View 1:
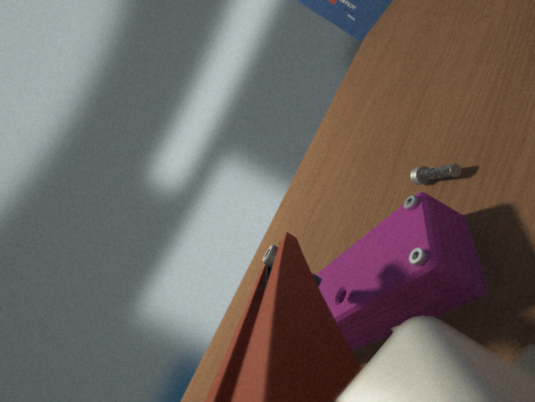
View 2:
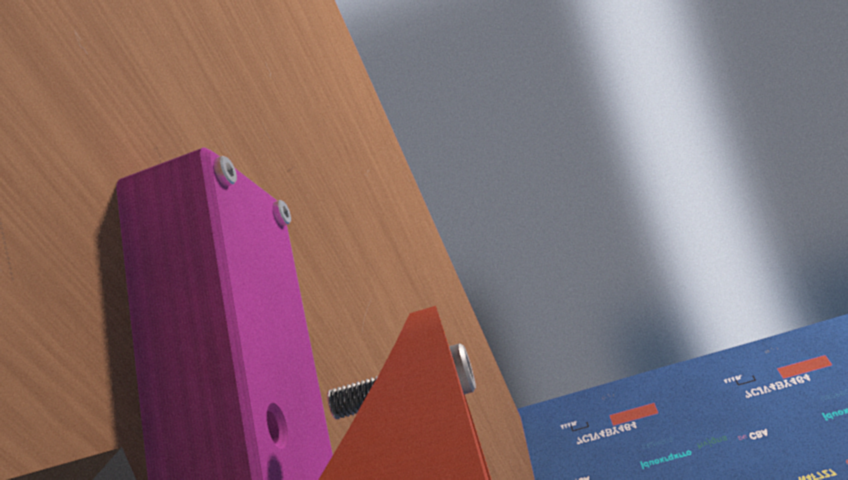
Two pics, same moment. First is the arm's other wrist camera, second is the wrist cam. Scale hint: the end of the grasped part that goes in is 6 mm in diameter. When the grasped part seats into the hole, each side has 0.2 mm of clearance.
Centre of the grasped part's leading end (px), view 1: [318, 283]
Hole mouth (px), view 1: [340, 295]
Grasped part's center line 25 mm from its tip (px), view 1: [271, 255]
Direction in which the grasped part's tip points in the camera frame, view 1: [0.85, 0.53, 0.08]
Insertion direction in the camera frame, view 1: [0.87, 0.48, 0.11]
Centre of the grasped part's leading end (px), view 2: [332, 404]
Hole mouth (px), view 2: [277, 425]
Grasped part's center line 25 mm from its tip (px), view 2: [458, 369]
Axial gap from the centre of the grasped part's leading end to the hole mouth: 11.6 mm
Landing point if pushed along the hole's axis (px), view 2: [277, 421]
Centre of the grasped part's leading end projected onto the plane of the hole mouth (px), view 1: [339, 295]
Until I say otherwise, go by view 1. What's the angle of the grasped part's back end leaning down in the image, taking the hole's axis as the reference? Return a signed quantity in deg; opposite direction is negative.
-3
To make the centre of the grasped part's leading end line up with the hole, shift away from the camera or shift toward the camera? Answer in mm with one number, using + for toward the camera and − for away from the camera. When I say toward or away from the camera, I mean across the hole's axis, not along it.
0.9
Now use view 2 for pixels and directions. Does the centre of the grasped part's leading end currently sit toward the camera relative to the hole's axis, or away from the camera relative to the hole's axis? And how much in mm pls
Away, 0.6 mm
